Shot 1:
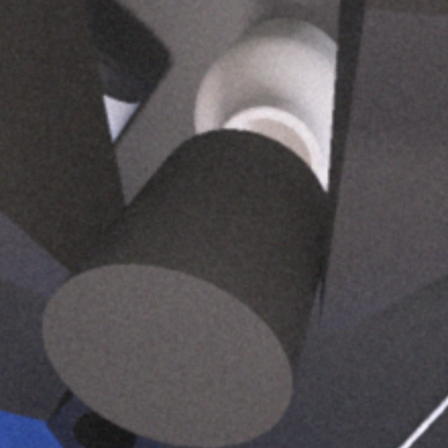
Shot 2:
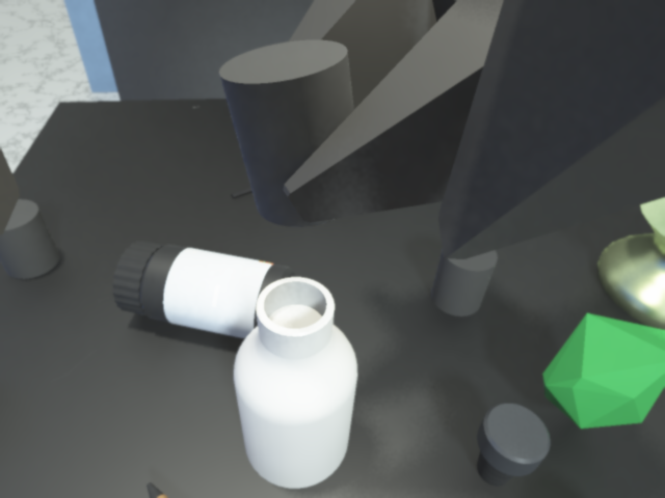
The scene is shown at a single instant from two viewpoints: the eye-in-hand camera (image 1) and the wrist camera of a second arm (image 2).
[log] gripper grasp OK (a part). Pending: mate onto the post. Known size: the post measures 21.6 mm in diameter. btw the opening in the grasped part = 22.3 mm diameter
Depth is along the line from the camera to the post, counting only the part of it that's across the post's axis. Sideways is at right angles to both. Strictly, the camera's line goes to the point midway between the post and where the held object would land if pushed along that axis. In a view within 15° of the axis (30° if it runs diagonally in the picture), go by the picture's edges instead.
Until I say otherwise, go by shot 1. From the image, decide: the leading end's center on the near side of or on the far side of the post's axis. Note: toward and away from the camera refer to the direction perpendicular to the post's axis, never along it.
Near side
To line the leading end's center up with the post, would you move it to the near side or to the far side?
Far side
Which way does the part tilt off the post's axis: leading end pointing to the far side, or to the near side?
Near side
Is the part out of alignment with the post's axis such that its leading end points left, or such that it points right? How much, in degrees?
5.0° right
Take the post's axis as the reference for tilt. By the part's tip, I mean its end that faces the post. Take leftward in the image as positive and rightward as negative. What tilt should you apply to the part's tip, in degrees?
5.0°
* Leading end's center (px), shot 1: (244, 214)
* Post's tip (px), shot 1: (266, 165)
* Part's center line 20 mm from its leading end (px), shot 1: (202, 301)
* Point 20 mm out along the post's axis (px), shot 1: (256, 201)
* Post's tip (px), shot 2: (295, 303)
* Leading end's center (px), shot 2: (309, 196)
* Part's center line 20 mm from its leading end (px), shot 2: (293, 114)
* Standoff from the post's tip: 35.4 mm
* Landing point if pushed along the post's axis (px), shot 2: (308, 299)
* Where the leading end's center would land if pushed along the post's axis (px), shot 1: (266, 145)
